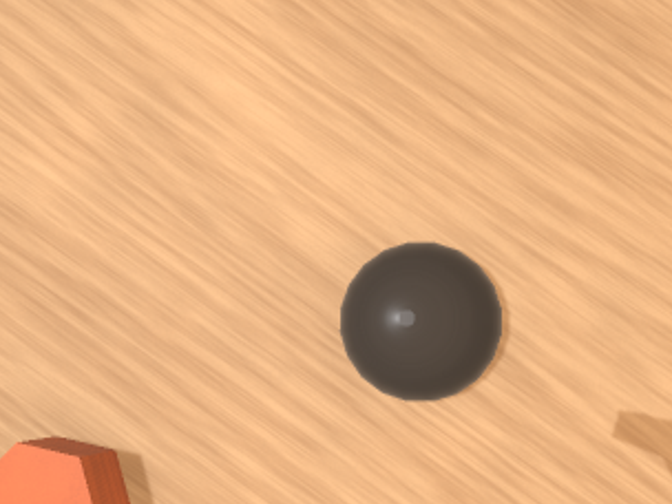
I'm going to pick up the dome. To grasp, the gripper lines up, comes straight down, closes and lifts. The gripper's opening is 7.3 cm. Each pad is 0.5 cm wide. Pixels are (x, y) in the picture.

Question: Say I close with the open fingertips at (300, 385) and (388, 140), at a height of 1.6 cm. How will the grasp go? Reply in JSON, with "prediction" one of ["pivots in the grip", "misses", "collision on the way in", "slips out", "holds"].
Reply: {"prediction": "misses"}
